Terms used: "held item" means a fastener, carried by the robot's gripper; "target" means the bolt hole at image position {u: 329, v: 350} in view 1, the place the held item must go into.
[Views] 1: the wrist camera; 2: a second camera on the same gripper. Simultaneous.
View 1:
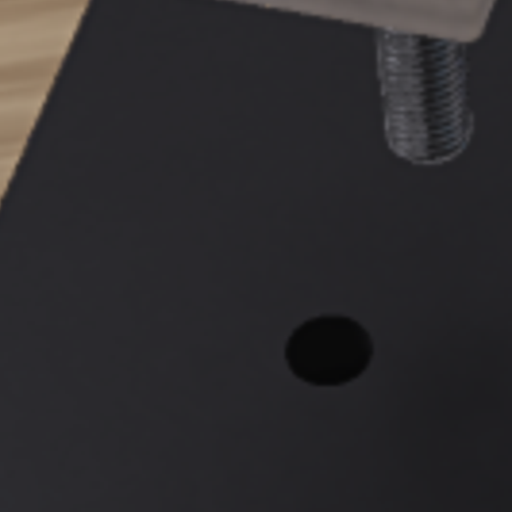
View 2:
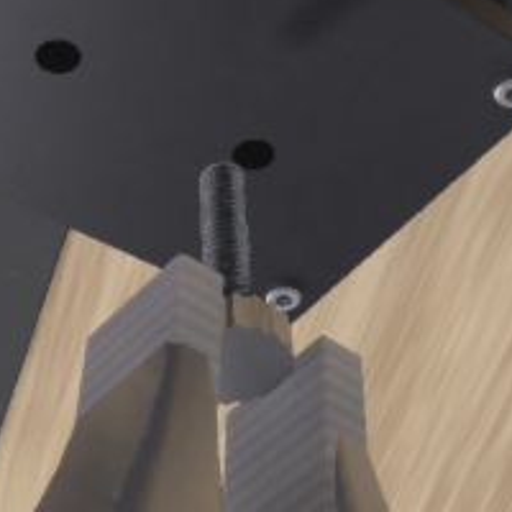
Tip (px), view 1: (429, 134)
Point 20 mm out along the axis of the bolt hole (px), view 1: (295, 138)
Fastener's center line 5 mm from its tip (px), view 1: (424, 77)
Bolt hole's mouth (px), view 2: (253, 154)
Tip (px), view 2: (222, 176)
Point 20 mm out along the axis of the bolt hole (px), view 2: (264, 297)
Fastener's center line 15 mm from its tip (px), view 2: (227, 292)
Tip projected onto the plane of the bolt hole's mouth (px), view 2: (218, 101)
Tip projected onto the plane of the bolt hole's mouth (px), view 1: (439, 249)

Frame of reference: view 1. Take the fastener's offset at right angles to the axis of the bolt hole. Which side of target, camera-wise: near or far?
Far.

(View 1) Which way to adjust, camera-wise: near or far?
Near.

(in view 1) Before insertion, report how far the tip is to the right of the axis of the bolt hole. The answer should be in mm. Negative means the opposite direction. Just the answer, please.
7.3

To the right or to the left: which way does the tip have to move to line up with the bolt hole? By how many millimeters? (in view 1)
7.3 mm left
